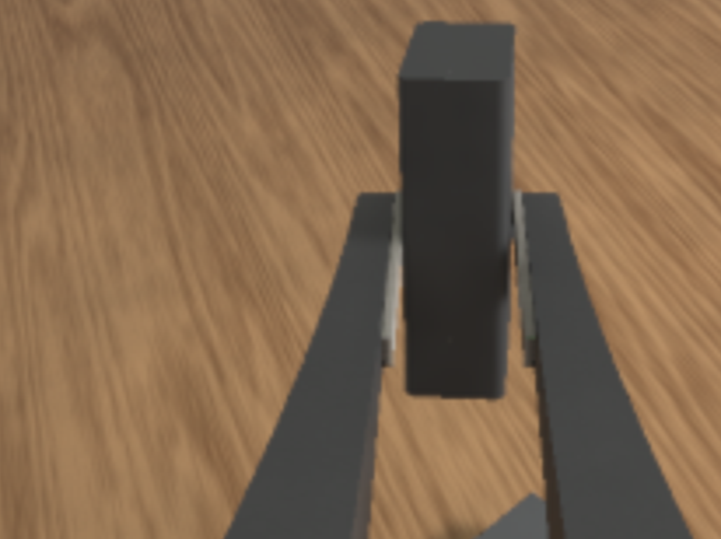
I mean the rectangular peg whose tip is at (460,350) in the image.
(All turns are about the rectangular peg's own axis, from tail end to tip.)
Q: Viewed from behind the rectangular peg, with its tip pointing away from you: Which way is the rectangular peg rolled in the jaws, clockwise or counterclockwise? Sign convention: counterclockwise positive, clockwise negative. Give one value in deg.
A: -4
